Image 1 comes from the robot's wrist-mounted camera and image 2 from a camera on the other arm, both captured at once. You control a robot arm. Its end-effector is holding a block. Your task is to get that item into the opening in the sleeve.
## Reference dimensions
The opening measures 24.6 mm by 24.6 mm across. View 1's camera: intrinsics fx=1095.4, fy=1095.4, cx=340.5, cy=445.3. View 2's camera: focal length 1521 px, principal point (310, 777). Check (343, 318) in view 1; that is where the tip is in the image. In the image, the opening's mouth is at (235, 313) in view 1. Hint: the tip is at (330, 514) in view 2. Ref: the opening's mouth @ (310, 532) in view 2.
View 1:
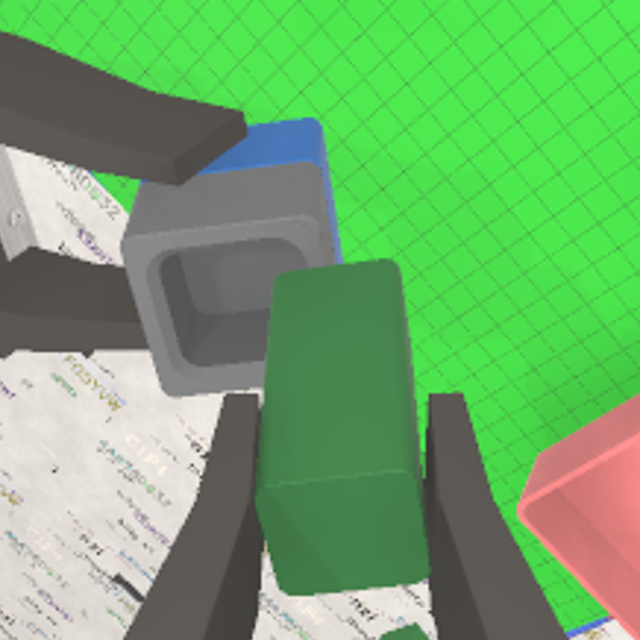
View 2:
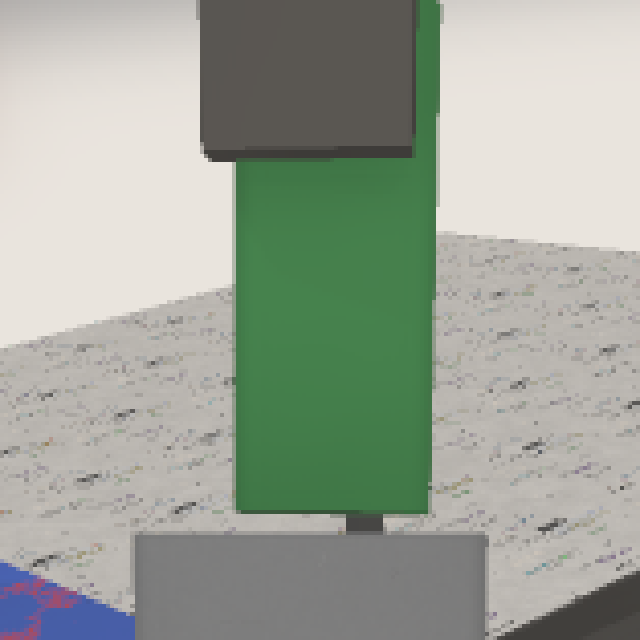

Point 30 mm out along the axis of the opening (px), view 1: (221, 415)
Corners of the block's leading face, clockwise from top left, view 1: (269, 273), (398, 255), (413, 361), (293, 376)
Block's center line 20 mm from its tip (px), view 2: (332, 343)
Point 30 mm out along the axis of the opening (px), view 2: (310, 245)
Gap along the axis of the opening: 2.3 mm
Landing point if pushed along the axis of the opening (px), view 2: (330, 533)
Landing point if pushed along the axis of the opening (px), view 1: (343, 312)
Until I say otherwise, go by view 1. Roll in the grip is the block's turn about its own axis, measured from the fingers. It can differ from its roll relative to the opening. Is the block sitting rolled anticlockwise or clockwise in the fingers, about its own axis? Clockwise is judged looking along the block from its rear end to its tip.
Anticlockwise
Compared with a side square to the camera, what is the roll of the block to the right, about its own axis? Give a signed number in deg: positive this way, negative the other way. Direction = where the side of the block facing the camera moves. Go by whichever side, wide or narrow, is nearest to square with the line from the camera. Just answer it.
-9
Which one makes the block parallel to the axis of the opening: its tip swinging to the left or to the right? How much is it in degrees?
0°
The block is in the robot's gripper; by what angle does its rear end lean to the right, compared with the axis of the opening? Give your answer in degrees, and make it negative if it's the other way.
0
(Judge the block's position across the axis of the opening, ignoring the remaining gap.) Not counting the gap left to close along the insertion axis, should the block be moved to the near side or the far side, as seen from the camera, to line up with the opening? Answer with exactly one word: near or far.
far
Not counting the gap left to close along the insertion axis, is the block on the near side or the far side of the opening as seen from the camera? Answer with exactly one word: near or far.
near
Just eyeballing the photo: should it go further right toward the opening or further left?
It should go further left.
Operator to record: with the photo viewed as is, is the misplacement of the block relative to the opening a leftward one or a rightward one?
Rightward
